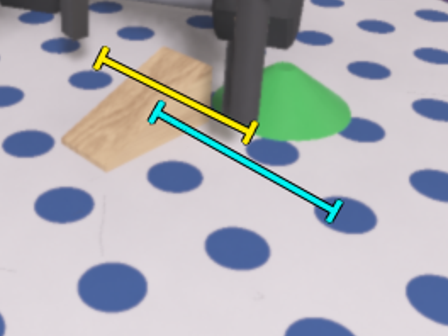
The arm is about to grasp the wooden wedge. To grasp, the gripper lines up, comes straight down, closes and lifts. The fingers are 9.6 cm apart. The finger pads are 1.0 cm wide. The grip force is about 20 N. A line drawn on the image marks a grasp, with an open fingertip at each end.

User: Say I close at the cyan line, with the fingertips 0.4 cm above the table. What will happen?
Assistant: A finger hits the wooden wedge on the way in.
